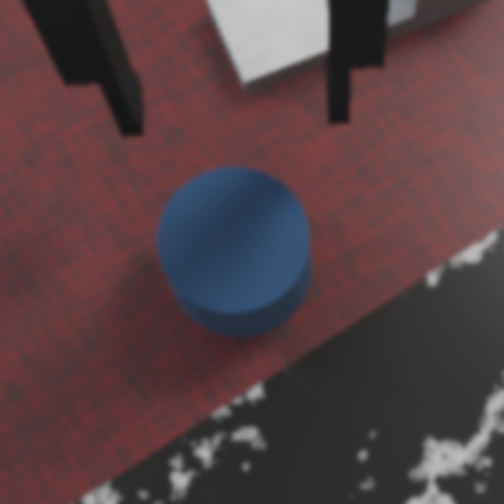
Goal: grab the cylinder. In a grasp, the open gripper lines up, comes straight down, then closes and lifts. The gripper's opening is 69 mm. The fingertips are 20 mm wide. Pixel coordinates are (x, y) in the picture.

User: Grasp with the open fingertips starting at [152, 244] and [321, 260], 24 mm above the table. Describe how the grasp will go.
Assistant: It's held firmly, and lifts cleanly.
